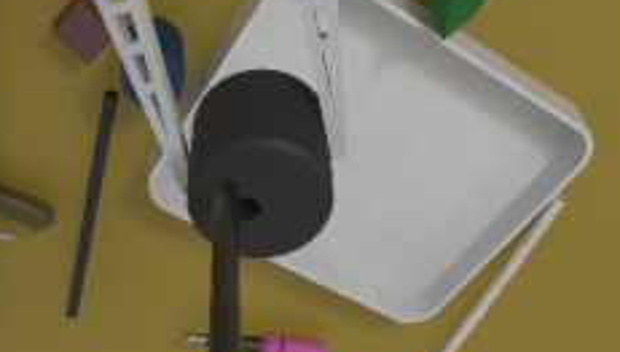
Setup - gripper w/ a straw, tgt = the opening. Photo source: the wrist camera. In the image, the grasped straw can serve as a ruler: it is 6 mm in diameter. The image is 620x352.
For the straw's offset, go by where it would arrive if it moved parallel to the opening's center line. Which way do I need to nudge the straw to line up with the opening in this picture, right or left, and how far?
Right, 5 mm
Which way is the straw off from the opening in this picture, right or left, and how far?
Left, 5 mm
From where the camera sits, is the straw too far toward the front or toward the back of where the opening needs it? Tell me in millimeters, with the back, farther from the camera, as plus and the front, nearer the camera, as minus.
-10 mm
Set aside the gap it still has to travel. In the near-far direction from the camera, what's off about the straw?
It's too near the camera.
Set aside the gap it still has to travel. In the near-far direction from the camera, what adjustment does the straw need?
Move it farther from the camera.
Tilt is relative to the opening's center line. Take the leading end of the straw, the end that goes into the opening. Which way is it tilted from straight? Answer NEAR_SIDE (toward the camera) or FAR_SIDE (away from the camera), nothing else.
FAR_SIDE
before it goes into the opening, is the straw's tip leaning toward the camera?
no
